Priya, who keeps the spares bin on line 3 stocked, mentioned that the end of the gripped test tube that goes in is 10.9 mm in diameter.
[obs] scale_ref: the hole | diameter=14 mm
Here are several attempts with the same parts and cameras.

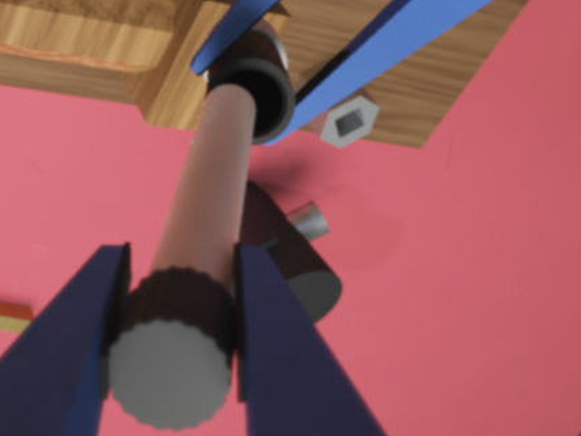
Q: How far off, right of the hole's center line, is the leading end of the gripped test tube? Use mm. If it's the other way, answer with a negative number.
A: -4.4
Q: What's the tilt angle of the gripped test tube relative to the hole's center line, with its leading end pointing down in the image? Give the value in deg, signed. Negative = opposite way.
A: -4
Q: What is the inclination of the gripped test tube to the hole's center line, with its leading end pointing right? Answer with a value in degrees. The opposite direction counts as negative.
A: 4

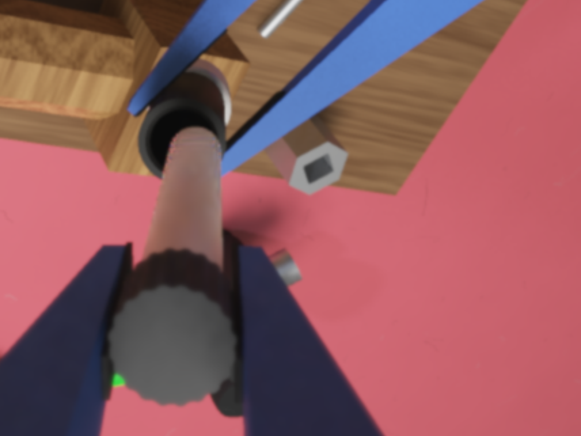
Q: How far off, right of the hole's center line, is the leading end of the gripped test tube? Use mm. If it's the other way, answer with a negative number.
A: 3.0
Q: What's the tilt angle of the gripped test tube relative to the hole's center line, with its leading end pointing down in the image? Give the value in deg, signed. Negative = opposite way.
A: 0
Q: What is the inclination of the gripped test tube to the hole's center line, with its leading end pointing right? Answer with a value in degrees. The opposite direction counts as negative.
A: 0

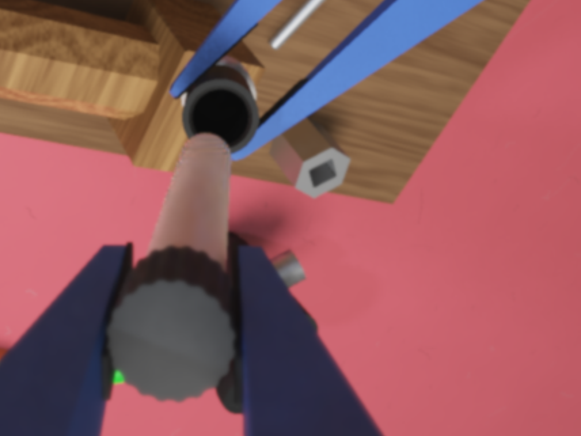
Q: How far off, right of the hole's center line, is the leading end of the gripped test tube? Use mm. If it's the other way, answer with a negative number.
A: -3.4
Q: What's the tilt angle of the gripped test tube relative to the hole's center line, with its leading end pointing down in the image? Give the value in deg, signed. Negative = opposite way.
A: -1
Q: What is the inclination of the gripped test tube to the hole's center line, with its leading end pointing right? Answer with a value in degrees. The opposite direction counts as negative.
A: 2

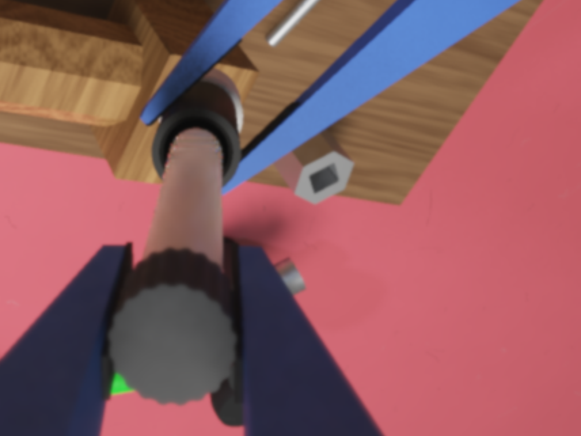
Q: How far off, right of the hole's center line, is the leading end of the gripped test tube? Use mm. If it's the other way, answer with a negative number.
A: 0.0
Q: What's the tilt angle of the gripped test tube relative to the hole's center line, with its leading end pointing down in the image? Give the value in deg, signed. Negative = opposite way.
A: 0
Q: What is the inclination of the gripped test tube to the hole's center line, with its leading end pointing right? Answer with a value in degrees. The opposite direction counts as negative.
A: 0

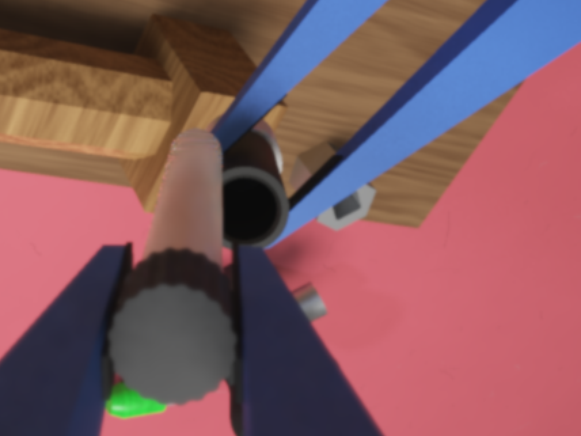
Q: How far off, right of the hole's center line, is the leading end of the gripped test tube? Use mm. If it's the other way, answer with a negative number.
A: -10.6
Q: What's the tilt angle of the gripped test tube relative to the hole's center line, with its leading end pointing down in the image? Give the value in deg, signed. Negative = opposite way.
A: 0
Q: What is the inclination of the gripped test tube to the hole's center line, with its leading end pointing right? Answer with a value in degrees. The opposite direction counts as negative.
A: 0

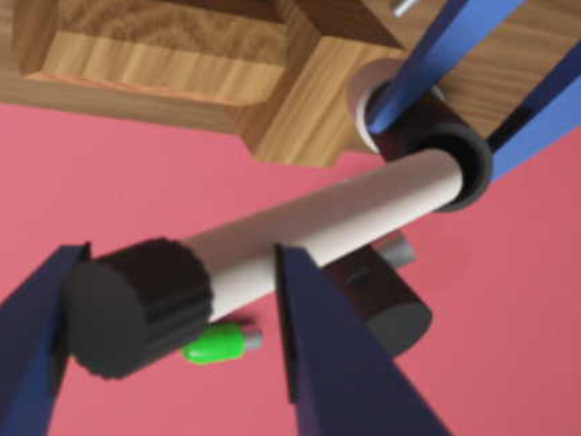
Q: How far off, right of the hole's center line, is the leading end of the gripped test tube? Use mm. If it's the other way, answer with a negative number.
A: -3.0
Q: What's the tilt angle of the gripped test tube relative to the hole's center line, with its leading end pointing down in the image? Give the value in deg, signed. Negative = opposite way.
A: 4
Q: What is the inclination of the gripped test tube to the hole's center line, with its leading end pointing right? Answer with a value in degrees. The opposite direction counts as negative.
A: 33
